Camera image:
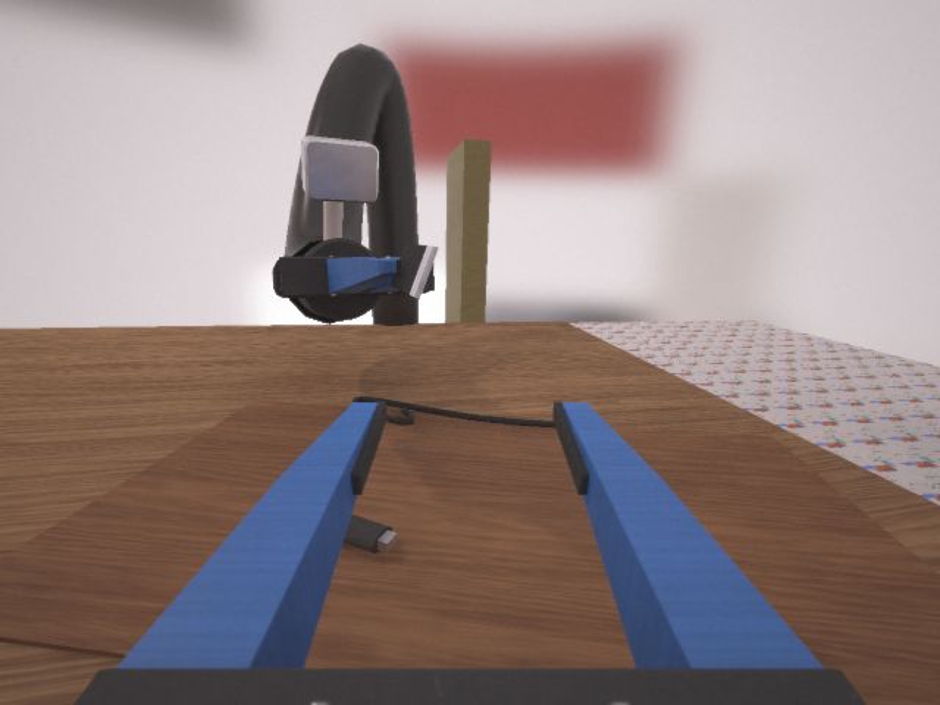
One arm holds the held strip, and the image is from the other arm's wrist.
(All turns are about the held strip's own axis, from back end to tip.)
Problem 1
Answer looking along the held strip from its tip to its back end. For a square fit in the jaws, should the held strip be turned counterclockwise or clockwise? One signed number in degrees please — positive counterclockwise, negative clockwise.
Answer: 21
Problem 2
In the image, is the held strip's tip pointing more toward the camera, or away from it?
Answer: Toward
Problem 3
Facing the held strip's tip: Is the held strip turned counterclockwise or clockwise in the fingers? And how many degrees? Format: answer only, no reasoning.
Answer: 21° clockwise
